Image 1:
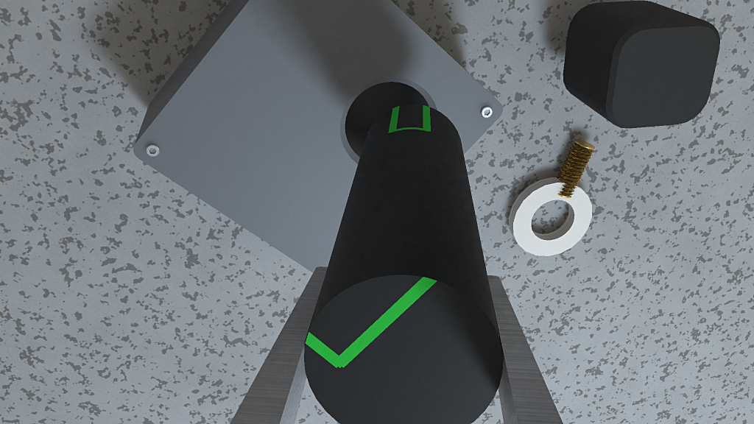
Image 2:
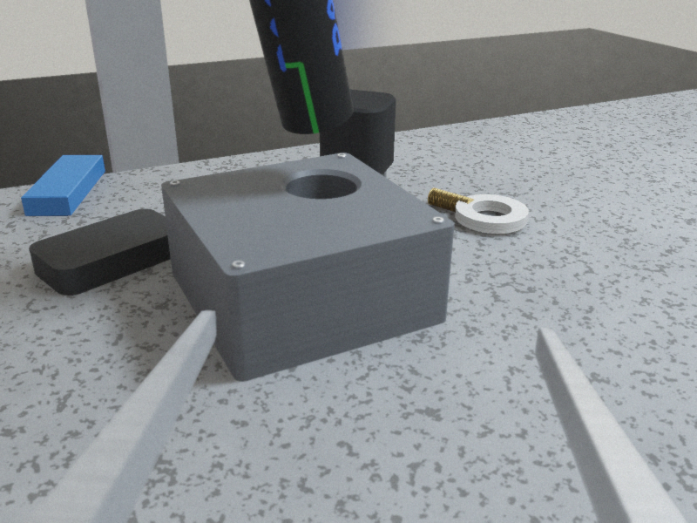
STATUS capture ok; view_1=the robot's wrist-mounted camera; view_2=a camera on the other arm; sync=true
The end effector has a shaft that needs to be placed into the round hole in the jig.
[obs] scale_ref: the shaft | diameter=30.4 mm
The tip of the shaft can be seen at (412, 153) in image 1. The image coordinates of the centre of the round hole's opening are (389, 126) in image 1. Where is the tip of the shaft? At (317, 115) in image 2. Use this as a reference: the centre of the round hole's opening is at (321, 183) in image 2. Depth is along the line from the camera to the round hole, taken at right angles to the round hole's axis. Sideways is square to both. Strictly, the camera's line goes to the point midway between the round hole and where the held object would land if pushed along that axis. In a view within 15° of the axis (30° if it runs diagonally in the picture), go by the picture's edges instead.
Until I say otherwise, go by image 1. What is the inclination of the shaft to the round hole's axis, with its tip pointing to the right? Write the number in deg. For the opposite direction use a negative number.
+9

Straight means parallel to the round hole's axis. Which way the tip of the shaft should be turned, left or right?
It should be turned to the left.
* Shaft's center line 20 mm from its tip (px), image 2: (307, 70)
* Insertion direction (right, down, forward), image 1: [-0.17, -0.45, 0.87]

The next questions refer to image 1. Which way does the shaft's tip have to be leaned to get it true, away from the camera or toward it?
Toward
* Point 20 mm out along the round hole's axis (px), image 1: (401, 148)
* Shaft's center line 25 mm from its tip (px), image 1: (411, 178)

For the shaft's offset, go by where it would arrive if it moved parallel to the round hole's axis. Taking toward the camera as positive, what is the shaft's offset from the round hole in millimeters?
1.1 mm

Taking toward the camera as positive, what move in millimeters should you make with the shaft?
-1.1 mm
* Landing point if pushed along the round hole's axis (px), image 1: (394, 121)
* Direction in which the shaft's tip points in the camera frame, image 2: [0.18, 0.77, 0.61]
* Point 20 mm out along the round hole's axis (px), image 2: (320, 138)
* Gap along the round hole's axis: 29.1 mm
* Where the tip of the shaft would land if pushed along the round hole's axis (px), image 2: (318, 181)

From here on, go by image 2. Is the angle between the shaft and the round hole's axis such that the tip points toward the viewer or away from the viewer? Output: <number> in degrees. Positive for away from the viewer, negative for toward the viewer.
+10

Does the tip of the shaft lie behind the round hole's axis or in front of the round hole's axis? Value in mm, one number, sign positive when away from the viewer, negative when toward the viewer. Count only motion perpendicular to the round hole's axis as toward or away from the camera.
+2.1
